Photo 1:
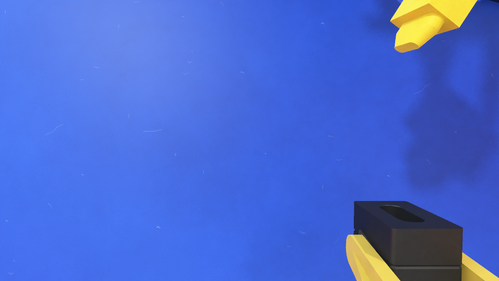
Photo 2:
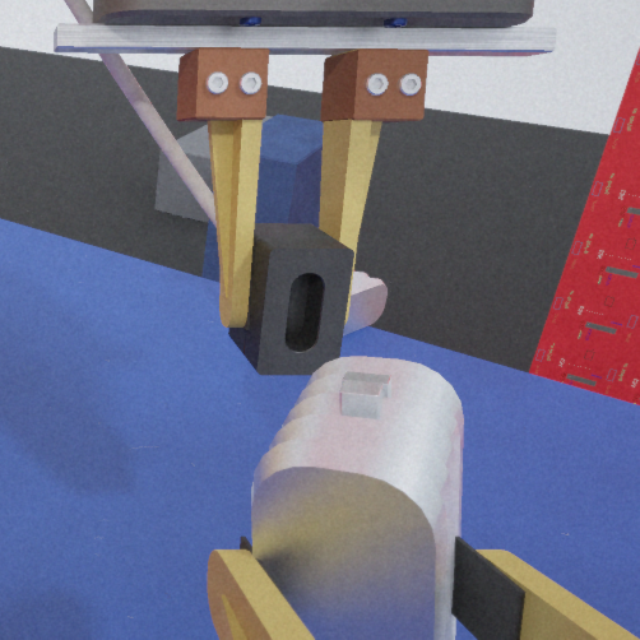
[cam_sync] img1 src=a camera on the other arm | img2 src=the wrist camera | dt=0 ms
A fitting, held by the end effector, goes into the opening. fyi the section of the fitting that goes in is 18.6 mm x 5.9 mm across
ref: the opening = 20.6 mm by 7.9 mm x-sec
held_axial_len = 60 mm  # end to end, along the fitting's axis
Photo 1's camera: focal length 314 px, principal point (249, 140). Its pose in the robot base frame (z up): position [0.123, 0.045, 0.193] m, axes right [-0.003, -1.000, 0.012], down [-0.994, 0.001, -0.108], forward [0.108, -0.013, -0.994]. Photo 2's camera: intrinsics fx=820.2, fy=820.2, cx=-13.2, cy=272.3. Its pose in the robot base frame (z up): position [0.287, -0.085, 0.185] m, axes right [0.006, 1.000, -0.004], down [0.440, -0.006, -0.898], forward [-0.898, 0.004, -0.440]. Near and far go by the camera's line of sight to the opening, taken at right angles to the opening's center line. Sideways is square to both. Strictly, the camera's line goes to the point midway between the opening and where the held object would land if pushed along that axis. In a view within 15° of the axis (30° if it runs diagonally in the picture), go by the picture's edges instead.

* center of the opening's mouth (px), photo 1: (400, 212)
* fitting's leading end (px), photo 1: (406, 47)
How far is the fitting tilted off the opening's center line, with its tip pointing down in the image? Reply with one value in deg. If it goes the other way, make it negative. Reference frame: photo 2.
0
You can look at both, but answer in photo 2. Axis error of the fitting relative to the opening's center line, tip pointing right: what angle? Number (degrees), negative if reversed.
32
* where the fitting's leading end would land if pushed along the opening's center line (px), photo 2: (291, 329)
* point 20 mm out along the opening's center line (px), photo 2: (338, 344)
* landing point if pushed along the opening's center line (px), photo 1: (402, 209)
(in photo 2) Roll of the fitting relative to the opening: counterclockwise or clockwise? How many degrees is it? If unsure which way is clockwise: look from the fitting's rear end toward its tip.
counterclockwise, 8 deg
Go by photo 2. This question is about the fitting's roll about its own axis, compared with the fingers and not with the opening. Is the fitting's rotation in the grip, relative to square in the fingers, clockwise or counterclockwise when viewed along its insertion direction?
Counterclockwise
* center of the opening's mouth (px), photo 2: (304, 313)
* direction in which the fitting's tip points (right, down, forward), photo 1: [-0.54, 0.84, 0.04]
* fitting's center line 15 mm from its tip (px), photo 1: (431, 9)
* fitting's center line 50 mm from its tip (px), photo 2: (352, 591)
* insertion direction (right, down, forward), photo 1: [0.00, 1.00, 0.04]
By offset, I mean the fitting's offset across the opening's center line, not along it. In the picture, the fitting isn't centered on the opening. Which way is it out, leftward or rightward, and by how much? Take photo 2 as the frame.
Leftward, 3 mm
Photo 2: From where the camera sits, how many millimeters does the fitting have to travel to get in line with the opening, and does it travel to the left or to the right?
3 mm, to the right
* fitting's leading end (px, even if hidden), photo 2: (399, 438)
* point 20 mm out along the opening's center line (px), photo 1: (401, 152)
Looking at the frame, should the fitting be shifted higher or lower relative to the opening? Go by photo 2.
Higher
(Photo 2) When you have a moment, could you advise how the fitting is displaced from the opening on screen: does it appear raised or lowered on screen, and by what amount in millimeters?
Lowered, 4 mm
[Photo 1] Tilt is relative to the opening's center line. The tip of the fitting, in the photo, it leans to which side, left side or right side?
left
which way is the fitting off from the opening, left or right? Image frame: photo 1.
right
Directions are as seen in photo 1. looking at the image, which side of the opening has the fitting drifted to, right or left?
right
